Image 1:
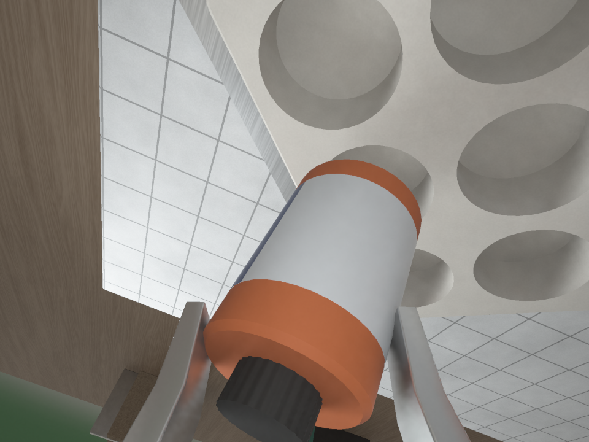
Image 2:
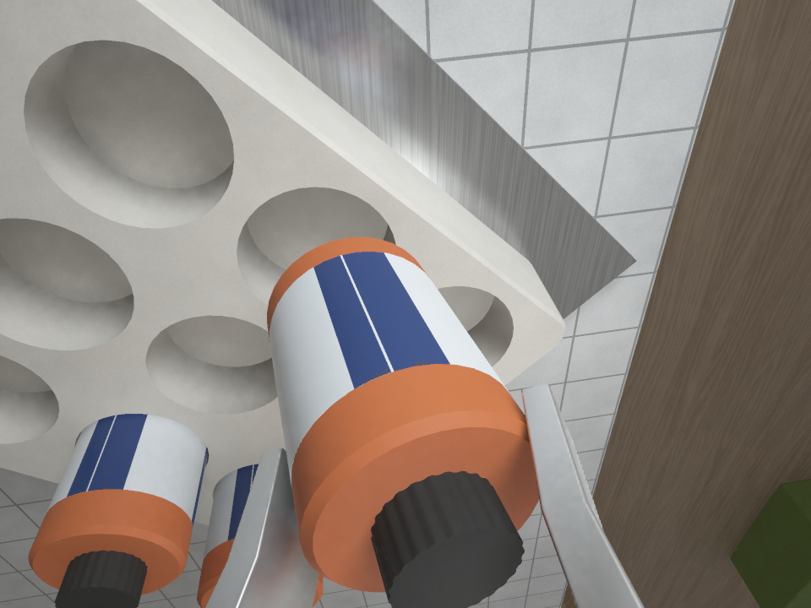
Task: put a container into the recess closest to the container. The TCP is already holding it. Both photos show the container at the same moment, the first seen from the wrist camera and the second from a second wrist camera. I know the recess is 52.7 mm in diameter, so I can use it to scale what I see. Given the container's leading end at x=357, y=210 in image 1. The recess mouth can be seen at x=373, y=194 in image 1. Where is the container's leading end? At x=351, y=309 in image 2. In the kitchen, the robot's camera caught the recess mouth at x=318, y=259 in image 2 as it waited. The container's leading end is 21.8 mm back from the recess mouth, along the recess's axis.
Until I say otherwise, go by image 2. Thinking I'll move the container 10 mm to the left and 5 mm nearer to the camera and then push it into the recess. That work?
No. Tilt the container's tail end 10 degrees to the left and 6 degrees further from the camera, pivoting on its leading end. Then make that move, and slide it straight in.
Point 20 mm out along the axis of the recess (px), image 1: x=370, y=224
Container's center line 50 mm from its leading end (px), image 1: x=313, y=308
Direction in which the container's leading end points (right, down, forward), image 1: [0.39, -0.65, 0.66]
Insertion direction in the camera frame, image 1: [0.21, -0.68, 0.71]
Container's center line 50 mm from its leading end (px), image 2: x=396, y=423
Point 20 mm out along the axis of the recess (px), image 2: x=318, y=295
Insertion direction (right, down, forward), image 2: [-0.13, -0.62, 0.78]
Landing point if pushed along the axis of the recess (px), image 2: x=347, y=270
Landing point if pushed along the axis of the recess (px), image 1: x=361, y=178
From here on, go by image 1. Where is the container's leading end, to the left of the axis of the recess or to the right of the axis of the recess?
Left
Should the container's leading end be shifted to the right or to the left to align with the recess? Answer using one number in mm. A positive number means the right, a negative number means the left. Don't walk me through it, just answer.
6
